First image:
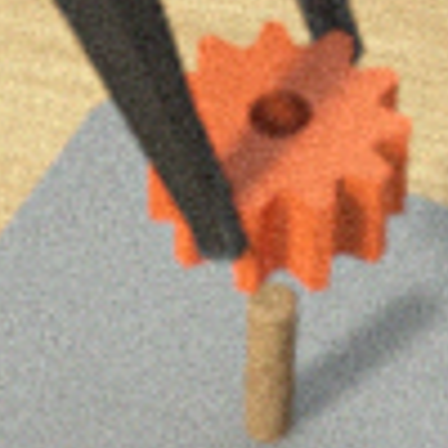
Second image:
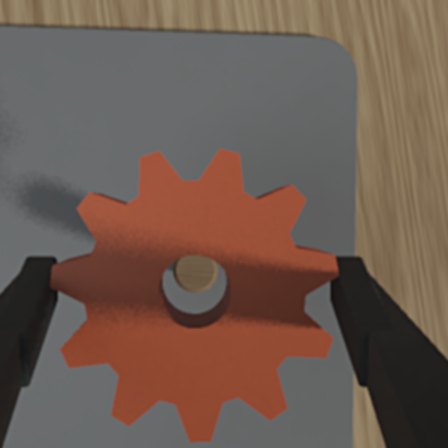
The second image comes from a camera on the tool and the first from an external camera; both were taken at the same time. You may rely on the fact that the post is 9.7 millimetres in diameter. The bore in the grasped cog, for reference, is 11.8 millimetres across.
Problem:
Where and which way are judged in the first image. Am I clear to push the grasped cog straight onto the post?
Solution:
Yes. It's lined up and straight, so guide it straight on.
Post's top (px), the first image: (272, 298)
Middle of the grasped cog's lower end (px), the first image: (276, 196)
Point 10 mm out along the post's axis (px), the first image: (274, 262)
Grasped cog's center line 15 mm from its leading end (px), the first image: (278, 139)
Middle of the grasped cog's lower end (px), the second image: (194, 281)
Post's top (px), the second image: (195, 270)
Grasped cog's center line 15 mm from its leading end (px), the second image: (194, 288)
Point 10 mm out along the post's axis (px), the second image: (195, 273)
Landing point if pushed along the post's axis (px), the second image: (194, 270)
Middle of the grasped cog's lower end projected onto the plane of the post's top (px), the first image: (273, 297)
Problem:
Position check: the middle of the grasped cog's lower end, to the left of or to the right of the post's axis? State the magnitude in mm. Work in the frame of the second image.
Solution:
0.2 mm left
